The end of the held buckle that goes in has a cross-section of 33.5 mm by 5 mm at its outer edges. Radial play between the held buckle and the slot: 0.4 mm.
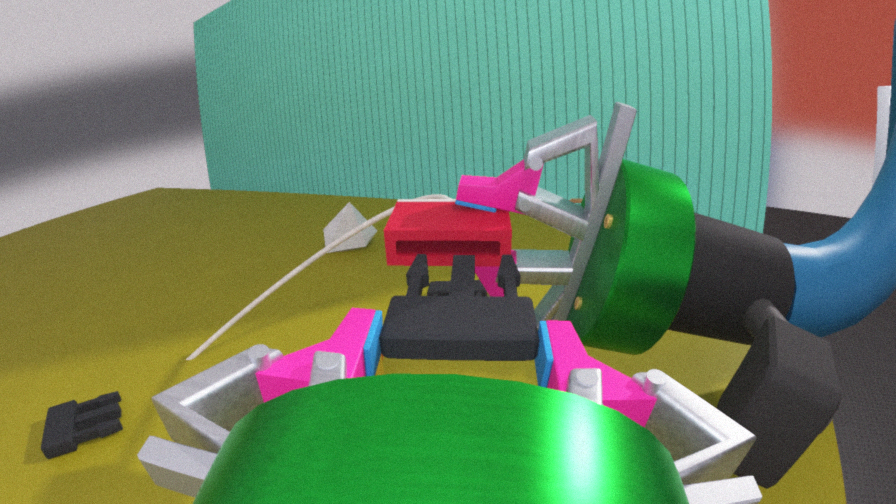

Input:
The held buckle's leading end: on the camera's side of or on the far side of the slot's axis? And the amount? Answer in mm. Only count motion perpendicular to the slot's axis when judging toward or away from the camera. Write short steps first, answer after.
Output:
Leading end at (464, 261), slot at (447, 248)
Gap along the axis ≈ 6.7 mm
Pushed straight in, it lands at (464, 251)
Its miss has a component of 1.4 px away from the camera
Scale that way ≈ 2.72 px/mm
Offset = 1.4 / 2.72 = 0.5 mm
Answer: Far side, 0.5 mm
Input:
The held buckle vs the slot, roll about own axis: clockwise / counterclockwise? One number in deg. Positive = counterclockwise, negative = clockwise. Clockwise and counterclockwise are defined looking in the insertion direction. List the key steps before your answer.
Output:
Across its leading end, its midline runs from (416, 260) to (512, 261)
Matched to the slot, that would run from (416, 260) to (512, 261)
So it's rolled about 0°
Answer: 0
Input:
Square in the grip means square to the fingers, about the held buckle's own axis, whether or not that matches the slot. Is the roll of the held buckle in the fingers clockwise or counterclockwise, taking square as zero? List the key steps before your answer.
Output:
Across its leading end, its midline runs from (416, 260) to (512, 261)
Square in the fingers, that would run from (416, 258) to (511, 264)
So it's rolled about 4° counterclockwise
Answer: Counterclockwise
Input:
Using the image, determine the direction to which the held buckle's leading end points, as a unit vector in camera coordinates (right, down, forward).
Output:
[0.06, -0.45, 0.89]
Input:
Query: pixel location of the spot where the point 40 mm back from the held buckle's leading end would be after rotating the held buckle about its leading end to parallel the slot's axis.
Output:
(459, 340)
